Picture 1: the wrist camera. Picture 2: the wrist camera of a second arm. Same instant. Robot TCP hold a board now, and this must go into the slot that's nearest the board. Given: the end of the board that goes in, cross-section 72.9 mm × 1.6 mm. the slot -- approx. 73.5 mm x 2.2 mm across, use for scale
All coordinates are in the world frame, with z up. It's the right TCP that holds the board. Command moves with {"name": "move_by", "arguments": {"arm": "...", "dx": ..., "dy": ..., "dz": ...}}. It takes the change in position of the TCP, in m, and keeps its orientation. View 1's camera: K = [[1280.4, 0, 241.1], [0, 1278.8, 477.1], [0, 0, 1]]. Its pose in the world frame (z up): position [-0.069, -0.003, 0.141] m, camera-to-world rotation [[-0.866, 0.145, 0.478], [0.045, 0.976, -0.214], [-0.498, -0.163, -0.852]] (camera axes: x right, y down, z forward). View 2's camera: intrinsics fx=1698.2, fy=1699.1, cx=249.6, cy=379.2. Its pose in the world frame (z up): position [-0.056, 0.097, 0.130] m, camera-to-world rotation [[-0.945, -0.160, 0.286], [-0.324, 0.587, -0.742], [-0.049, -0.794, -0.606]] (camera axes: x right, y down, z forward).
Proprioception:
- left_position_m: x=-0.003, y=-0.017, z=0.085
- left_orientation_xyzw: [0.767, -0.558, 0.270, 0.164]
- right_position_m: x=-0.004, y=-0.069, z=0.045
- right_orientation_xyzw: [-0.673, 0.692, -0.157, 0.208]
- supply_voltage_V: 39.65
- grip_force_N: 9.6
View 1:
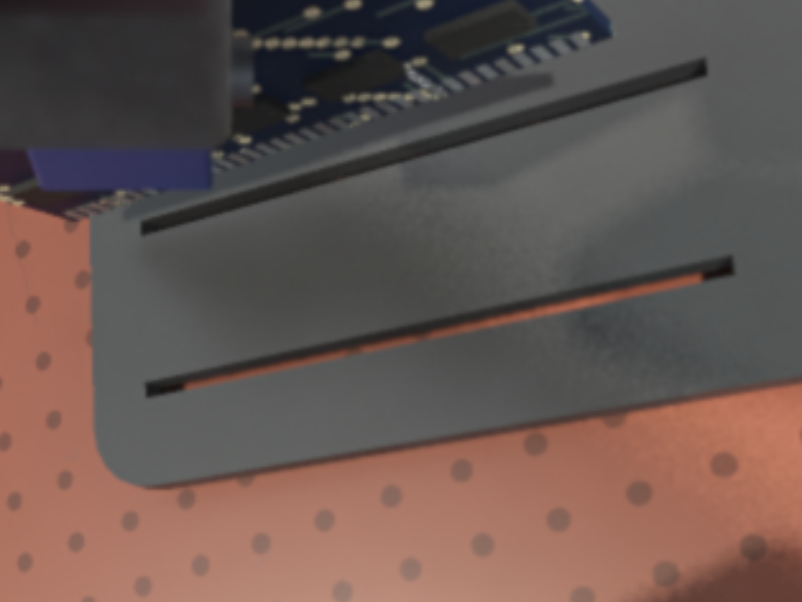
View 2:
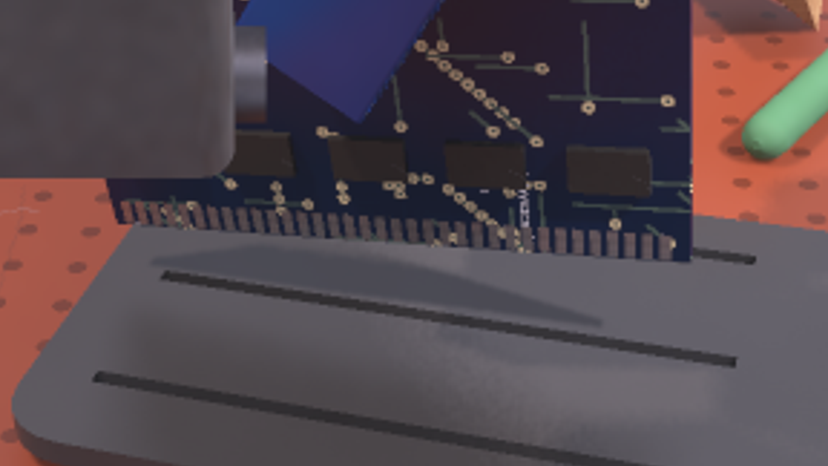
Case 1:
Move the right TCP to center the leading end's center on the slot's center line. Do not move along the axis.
{"name": "move_by", "arguments": {"arm": "right", "dx": -0.006, "dy": 0.000, "dz": 0.000}}

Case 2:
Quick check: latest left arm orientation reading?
[0.767, -0.558, 0.270, 0.164]

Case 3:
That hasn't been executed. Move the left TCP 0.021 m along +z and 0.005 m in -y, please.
{"name": "move_by", "arguments": {"arm": "left", "dx": 0.000, "dy": -0.005, "dz": 0.021}}
